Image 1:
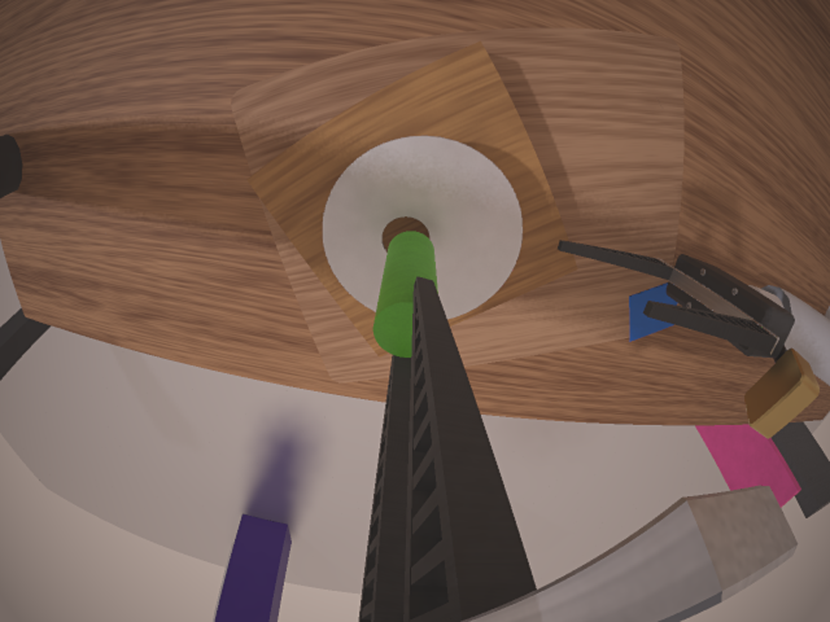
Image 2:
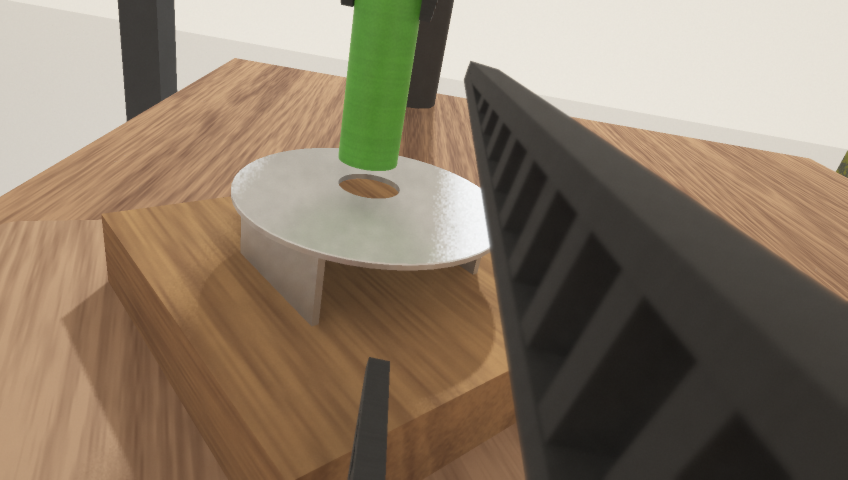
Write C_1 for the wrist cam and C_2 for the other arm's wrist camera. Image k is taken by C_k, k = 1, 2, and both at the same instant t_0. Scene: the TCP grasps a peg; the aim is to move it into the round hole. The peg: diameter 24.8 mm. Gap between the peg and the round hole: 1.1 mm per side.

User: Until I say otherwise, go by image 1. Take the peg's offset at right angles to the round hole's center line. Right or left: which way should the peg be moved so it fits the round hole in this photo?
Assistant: left
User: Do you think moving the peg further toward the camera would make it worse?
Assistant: No
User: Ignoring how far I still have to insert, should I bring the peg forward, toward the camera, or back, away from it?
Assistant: I should bring it forward.
